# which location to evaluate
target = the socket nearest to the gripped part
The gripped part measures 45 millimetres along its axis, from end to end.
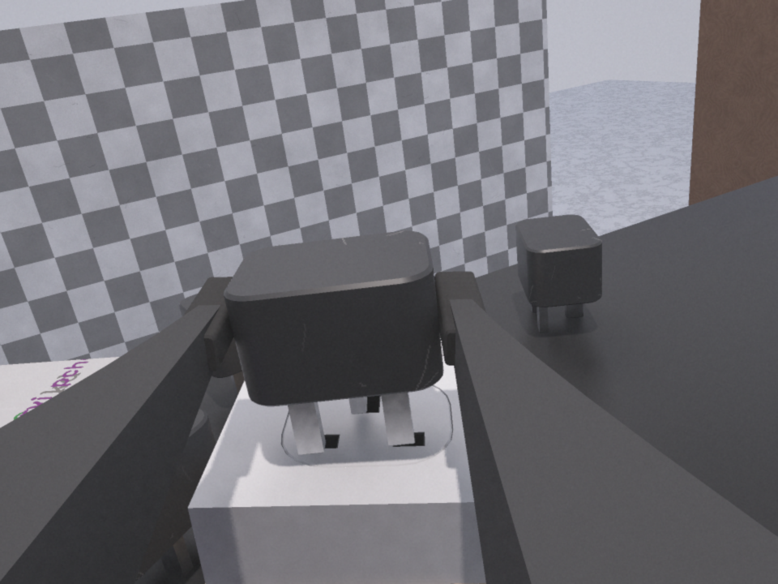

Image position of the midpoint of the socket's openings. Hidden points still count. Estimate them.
(368, 418)
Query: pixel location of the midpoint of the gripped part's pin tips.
(358, 422)
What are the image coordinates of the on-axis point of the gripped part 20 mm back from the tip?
(347, 355)
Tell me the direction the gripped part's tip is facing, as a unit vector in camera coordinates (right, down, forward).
[0.12, 0.91, 0.39]
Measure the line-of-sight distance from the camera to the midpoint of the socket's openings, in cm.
17.6 cm
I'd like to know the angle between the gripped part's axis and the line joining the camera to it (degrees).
55.8
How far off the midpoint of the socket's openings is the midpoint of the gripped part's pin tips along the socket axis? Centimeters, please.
0.33 cm
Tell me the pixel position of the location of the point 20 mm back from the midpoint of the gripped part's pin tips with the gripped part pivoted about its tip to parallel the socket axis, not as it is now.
(352, 354)
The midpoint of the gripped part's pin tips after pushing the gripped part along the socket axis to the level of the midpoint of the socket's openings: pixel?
(359, 433)
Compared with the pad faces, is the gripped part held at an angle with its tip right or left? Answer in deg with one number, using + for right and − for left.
5.7
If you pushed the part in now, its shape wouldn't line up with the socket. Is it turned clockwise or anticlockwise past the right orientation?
It's turned anticlockwise past it.
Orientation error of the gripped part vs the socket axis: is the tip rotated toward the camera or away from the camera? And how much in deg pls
0.8 deg toward
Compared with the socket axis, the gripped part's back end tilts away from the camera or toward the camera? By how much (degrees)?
0.8 deg away
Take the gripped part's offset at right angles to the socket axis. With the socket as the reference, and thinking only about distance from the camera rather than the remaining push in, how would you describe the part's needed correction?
Further from the camera
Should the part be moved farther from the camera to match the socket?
Yes
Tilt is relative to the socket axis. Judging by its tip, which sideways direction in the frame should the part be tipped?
Left
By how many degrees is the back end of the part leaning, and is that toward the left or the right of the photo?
3.9°, toward the left.
